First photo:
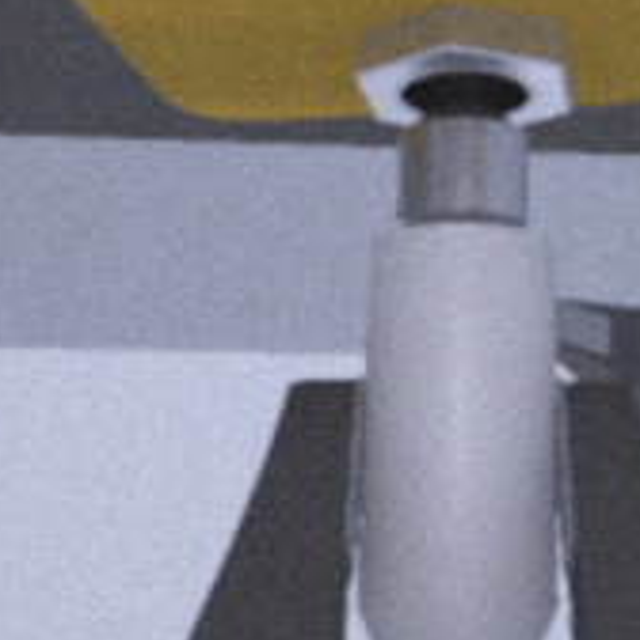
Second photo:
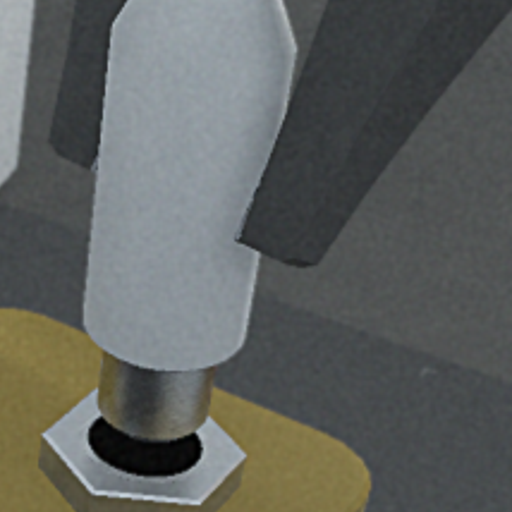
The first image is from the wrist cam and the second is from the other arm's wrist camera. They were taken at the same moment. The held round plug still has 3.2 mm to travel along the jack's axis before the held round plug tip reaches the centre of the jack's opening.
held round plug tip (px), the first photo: (463, 120)
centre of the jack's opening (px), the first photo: (465, 96)
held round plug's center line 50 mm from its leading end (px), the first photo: (457, 618)
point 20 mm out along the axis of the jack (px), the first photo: (464, 272)
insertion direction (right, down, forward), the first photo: [0.00, -0.91, 0.41]
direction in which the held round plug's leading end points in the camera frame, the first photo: [0.00, -0.93, 0.37]
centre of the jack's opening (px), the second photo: (145, 442)
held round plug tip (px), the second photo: (151, 418)
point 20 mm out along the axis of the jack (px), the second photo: (169, 303)
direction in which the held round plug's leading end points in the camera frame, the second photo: [-0.08, 0.74, 0.67]
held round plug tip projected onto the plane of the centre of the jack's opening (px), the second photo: (147, 439)
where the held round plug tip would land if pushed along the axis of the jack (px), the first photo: (463, 93)
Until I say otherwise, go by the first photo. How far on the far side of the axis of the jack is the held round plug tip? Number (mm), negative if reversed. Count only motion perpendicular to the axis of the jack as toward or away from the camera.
-0.7
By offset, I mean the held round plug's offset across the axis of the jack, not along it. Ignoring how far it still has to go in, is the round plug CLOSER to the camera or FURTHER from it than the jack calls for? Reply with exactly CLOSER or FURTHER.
CLOSER
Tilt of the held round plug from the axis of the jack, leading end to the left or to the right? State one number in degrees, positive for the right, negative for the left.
0.2
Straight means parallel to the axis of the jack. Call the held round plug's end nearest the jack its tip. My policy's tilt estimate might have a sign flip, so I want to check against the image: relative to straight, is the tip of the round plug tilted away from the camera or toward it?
The tip is tilted toward the camera.
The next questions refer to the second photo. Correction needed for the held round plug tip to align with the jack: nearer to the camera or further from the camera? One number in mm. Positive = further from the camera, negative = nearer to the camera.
-0.7
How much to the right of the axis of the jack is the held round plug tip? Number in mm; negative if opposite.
0.2
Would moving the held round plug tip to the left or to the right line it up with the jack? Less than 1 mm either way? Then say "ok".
ok
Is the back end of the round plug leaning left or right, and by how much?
Left, 1.5°
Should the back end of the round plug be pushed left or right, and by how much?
Right, 1.5°
